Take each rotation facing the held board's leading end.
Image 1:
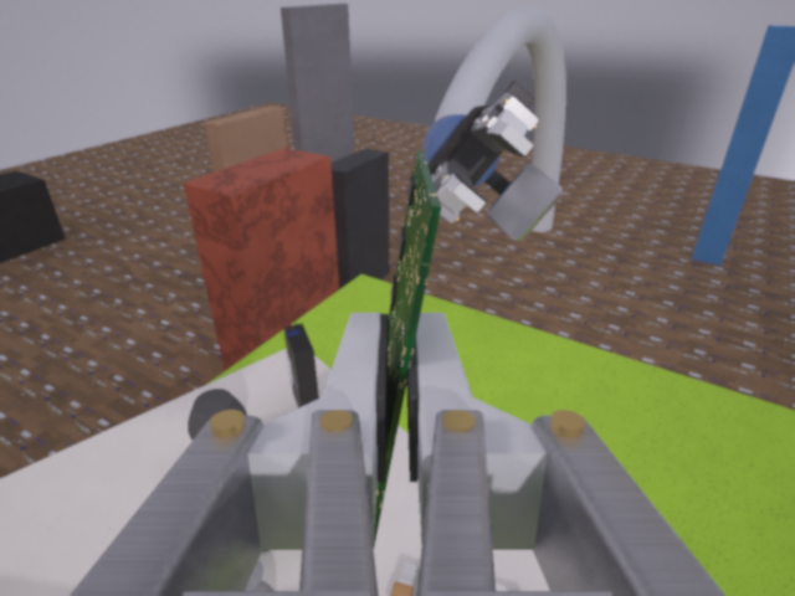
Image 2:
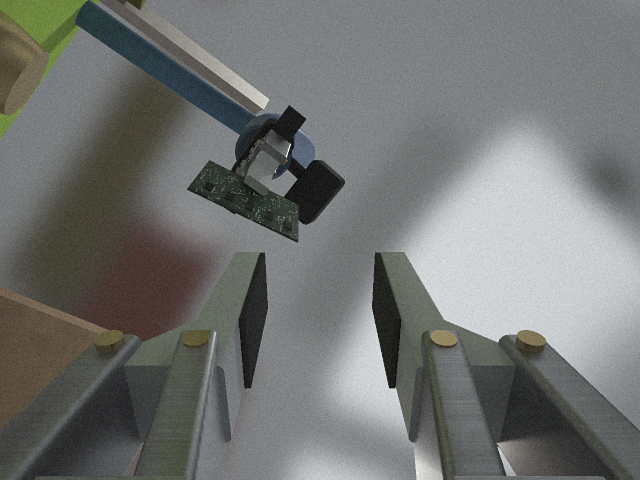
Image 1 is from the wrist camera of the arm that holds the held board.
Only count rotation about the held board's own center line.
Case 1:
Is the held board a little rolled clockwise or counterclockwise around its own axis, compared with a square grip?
Counterclockwise
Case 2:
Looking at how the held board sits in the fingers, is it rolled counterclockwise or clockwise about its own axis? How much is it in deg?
9 degrees counterclockwise
